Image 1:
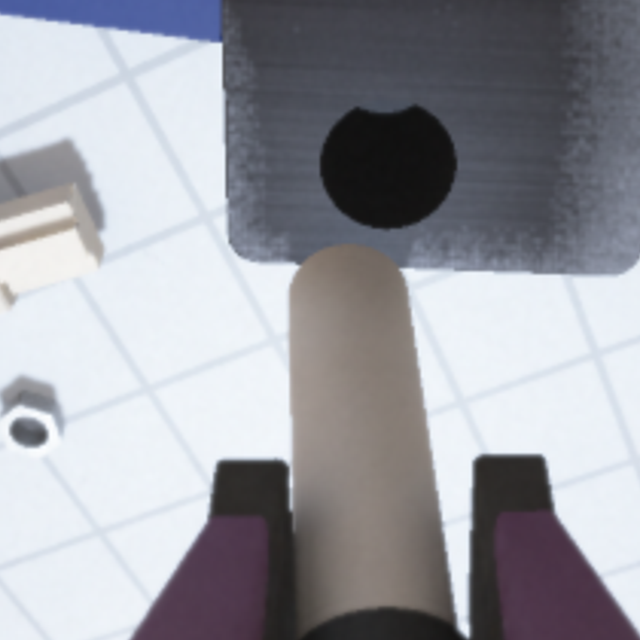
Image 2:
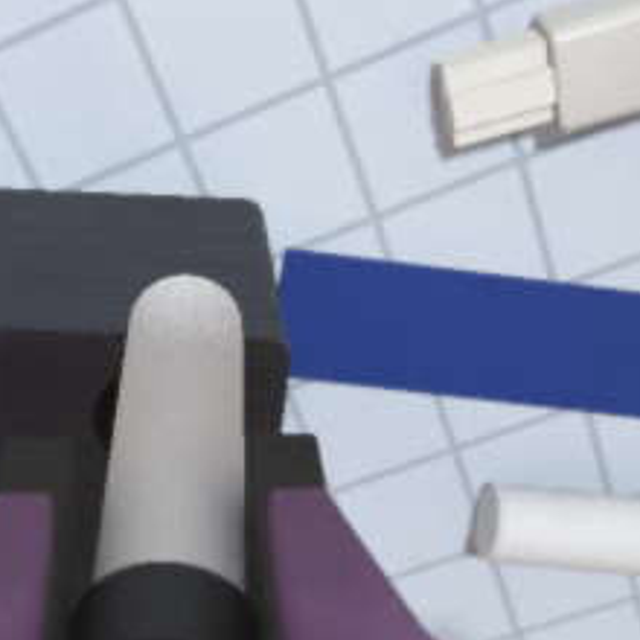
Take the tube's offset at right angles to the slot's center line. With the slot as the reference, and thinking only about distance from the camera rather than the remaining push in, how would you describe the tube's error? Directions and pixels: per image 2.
Closer to the camera than the target
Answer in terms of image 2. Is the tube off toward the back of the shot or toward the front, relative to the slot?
Toward the front
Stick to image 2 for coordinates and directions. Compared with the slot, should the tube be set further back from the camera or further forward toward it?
Further back
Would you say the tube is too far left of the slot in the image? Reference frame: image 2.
No
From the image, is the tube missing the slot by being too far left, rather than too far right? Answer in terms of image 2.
No
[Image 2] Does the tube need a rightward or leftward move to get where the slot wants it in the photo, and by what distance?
Leftward, 5.2 mm
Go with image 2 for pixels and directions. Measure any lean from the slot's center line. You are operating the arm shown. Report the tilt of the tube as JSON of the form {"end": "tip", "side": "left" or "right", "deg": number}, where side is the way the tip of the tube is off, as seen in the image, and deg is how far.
{"end": "tip", "side": "right", "deg": 3}
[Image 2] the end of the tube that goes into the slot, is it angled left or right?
right
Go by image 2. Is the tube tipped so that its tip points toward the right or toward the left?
Its tip points toward the right.
